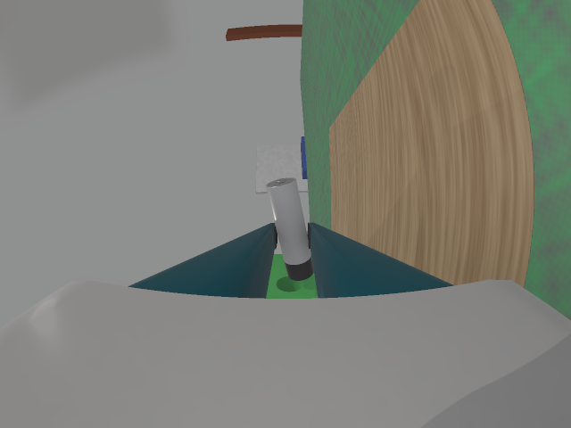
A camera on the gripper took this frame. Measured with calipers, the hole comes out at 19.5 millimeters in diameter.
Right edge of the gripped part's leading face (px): (314, 270)
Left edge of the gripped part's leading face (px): (287, 275)
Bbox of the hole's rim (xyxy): [276, 276, 303, 291]
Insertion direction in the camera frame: [0.03, 0.94, 0.33]
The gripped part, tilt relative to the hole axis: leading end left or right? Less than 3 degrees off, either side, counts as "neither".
Right
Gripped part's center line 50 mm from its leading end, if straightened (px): (300, 203)
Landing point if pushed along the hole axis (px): (300, 284)
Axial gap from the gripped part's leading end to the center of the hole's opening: 10.1 mm
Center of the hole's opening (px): (289, 283)
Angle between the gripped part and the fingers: 81 degrees
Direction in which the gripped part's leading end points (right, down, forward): [0.21, 0.92, 0.35]
